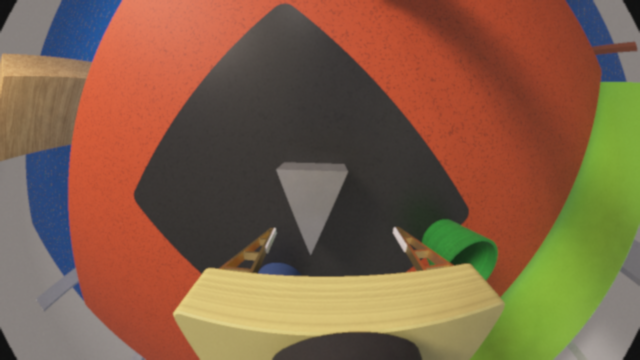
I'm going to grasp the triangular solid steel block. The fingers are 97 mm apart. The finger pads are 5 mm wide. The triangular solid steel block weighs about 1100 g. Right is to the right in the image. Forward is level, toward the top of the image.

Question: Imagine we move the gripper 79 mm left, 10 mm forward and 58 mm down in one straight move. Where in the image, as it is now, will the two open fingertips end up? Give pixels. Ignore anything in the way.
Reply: (219, 195) and (303, 196)

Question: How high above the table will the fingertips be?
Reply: 31 mm

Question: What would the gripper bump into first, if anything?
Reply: The triangular solid steel block

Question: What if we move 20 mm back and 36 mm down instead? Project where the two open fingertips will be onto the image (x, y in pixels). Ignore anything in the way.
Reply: (285, 232) and (381, 232)
